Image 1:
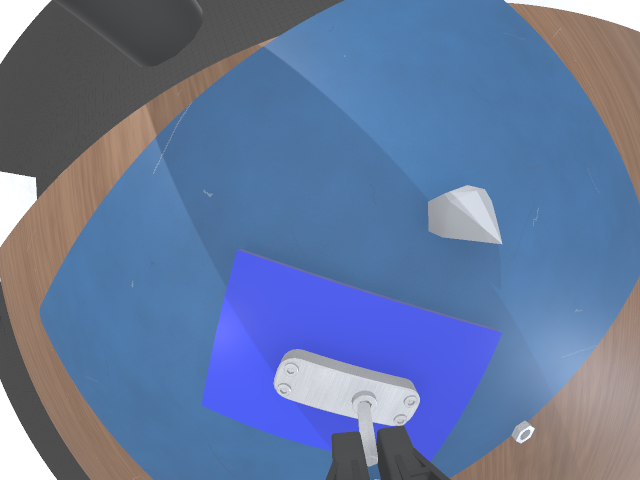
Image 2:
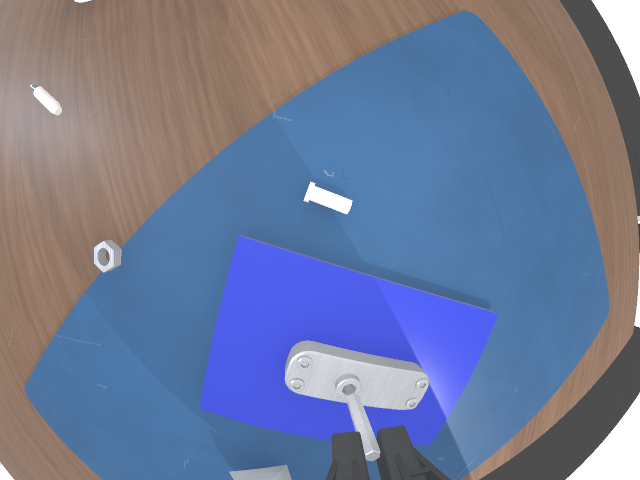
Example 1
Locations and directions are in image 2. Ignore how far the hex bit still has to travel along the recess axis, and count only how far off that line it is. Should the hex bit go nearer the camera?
Yes
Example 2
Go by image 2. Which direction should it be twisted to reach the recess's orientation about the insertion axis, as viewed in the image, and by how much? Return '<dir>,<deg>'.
clockwise,21
